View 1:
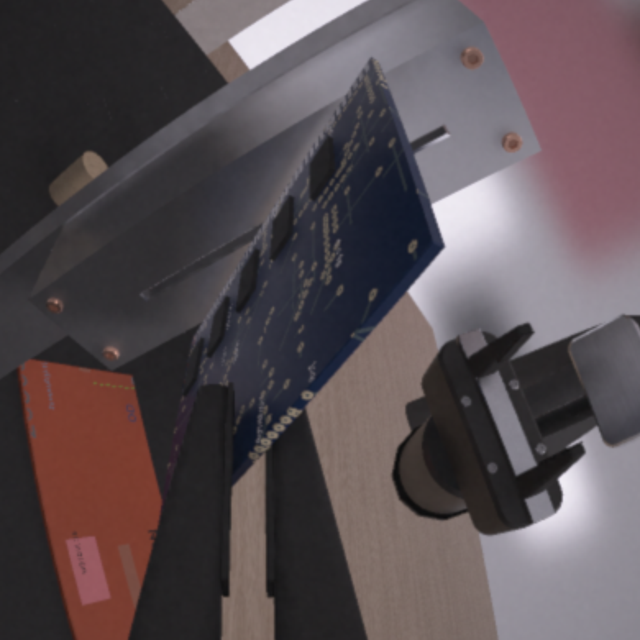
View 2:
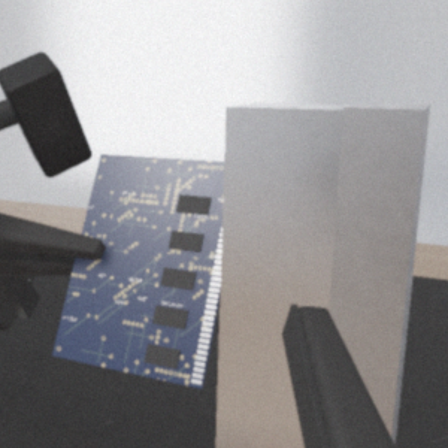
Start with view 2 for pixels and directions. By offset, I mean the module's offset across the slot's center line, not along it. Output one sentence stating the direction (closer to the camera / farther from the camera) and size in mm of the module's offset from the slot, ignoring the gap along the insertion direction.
The module is 3.6 mm farther from the camera.
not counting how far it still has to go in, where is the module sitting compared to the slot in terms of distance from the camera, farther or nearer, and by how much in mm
farther, 3.6 mm
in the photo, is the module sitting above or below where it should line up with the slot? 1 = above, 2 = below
1
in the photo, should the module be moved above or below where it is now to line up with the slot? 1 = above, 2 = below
2
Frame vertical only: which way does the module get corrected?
Toward the bottom
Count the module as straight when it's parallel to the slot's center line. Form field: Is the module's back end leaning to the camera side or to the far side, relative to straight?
The back end leans 2.1° to the far side.
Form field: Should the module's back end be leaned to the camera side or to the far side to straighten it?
The back end should be leaned 2.1° to the camera side.
